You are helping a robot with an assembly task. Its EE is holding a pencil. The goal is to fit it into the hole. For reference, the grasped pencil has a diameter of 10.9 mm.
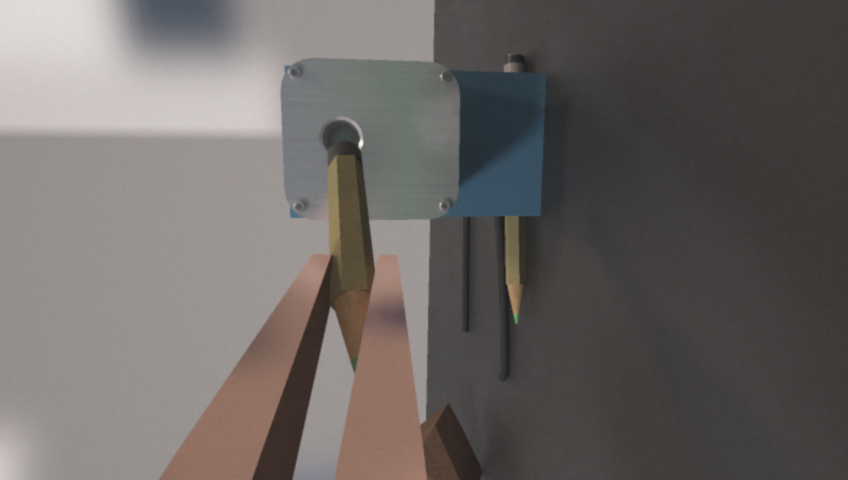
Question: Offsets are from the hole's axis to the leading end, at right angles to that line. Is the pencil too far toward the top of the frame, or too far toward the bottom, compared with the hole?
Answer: Too far toward the bottom
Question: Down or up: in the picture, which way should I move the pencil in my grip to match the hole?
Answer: up
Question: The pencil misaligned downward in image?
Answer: Yes
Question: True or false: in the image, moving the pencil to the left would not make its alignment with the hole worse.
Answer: True
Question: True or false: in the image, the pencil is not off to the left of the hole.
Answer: True
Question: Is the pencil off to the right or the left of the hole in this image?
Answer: The right
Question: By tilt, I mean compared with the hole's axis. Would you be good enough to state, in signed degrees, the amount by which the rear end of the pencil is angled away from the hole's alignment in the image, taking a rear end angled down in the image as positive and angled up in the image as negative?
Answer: +30°
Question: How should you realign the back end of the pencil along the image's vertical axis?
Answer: Tilt it up
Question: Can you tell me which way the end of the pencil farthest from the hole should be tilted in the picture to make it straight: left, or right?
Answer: Left
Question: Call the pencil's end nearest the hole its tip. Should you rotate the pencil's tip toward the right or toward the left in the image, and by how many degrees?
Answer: Toward the right, 3°
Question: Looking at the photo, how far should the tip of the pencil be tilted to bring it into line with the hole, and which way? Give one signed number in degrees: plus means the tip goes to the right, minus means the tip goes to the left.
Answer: 3°
